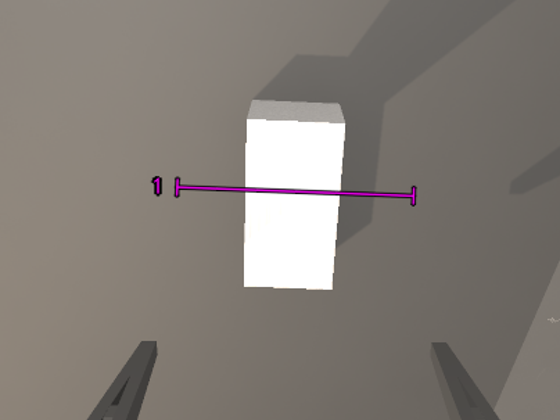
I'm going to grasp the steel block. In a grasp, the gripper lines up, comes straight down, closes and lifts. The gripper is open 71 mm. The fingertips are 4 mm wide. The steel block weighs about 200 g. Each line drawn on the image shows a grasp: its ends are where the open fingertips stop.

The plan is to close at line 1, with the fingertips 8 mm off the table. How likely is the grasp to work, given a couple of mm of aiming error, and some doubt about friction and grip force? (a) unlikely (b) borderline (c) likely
c
